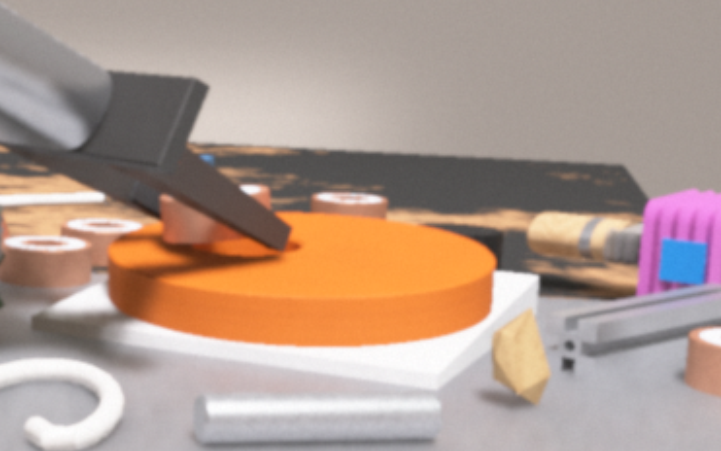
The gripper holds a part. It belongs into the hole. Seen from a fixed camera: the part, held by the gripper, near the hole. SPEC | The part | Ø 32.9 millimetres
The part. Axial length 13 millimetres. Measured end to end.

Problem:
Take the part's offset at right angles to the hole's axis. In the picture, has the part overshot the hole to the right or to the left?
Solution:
It has overshot to the left.
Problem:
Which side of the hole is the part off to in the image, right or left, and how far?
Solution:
Left, 8.8 mm
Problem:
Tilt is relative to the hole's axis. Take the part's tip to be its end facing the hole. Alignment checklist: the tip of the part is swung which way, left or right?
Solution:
right
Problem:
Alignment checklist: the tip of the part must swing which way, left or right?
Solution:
left
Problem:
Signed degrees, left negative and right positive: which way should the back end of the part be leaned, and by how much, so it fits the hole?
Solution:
+6°
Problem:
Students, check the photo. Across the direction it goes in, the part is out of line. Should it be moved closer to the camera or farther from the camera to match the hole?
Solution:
Farther
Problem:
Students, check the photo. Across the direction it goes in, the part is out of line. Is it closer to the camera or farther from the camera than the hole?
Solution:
Closer
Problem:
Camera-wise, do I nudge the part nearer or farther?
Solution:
farther
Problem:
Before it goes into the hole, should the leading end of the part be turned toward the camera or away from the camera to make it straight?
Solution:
away
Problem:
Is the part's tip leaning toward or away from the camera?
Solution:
It's leaning toward the camera.
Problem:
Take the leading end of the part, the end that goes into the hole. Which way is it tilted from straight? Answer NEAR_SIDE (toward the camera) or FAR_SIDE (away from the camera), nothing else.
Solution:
NEAR_SIDE
